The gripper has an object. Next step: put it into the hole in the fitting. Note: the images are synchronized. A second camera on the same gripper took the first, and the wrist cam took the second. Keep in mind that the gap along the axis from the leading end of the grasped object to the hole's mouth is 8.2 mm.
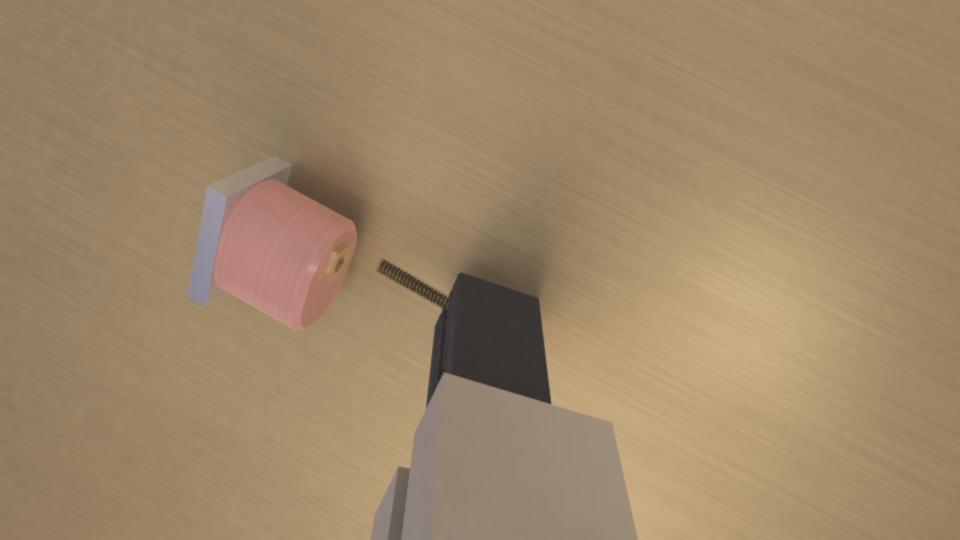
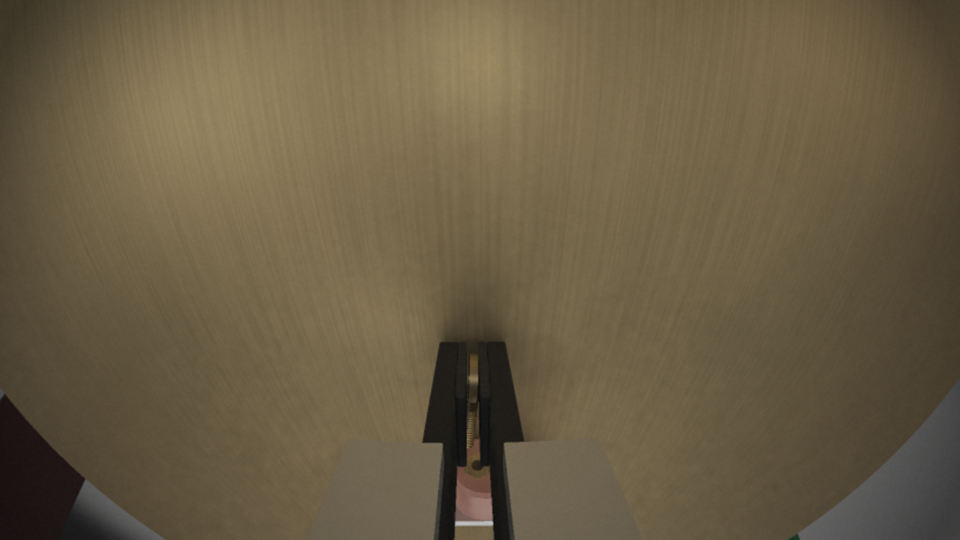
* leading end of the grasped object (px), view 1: (379, 264)
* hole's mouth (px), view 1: (339, 264)
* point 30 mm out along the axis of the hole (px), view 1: (447, 323)
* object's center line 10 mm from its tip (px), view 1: (414, 284)
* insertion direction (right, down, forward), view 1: [-0.88, -0.47, 0.09]
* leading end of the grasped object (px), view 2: (468, 444)
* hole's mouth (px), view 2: (477, 465)
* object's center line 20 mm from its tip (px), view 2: (470, 407)
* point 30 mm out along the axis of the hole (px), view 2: (477, 416)
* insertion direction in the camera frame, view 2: [0.00, 0.82, 0.57]
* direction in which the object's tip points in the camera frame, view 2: [-0.06, 0.84, 0.54]
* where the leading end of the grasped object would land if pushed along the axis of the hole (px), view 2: (468, 456)
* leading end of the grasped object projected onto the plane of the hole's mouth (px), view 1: (350, 248)
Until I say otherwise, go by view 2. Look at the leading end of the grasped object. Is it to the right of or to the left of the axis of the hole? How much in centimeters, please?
0.31 cm left
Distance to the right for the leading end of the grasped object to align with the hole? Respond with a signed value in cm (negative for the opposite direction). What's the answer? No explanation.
0.31
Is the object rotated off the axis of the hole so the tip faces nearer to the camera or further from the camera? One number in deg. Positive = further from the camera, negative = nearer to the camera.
-2
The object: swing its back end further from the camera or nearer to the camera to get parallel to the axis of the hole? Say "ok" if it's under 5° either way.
ok
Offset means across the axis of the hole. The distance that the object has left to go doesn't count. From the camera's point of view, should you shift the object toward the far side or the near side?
The near side
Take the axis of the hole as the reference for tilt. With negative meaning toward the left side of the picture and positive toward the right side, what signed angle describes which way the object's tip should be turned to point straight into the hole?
+3°
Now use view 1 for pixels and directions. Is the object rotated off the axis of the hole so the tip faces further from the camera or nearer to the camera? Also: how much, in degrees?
4° nearer
